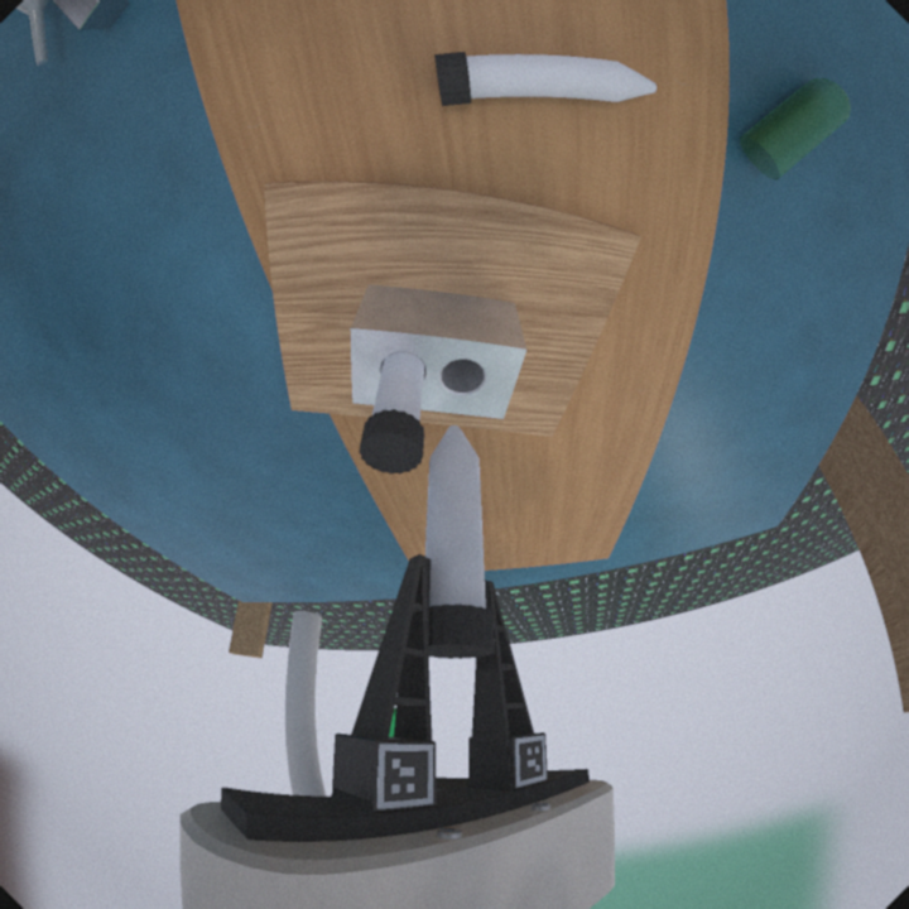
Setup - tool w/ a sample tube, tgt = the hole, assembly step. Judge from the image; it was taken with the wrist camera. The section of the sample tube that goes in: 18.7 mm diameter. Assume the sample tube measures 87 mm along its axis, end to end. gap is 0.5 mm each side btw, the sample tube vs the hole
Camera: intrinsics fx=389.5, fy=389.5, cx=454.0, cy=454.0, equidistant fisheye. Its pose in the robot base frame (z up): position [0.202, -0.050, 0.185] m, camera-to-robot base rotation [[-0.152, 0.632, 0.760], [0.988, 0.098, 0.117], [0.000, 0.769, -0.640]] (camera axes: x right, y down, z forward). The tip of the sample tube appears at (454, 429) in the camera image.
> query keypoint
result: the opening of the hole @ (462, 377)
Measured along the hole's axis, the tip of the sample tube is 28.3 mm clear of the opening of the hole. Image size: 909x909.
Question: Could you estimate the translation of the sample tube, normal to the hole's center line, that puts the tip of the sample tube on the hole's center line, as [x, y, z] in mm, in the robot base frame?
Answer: [-4.6, 3.1, 0.0]
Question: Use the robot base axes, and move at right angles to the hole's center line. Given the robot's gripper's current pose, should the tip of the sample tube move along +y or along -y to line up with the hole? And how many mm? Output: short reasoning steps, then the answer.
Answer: Move right ≈ 3.9 mm, along [-0.17, 0.99, 0.00]
Move farther from the camera ≈ -4.0 mm, along [0.99, 0.17, 0.00]
y: 3.9 × 0.99 + -4.0 × 0.17 = 3.2 mm
Answer: +y, 3.2 mm
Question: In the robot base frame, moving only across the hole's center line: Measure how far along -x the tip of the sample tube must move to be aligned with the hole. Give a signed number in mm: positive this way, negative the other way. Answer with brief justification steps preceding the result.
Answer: Move right ≈ 3.9 mm, along [-0.17, 0.99, 0.00]
Move farther from the camera ≈ -4.0 mm, along [0.99, 0.17, 0.00]
x: 3.9 × -0.17 + -4.0 × 0.99 = -4.6 mm
Answer: +4.6
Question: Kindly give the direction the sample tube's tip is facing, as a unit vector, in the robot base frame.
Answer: [0.00, 0.00, -1.00]
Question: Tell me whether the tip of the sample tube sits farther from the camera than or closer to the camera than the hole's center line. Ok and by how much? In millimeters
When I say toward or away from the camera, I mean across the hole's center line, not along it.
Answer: Farther, 4.0 mm
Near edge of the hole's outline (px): (462, 360)
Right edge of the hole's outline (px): (484, 377)
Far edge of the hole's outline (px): (462, 393)
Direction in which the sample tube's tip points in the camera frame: [0.00, -0.77, 0.64]
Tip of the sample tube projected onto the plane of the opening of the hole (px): (454, 384)
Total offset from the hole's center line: 5.5 mm
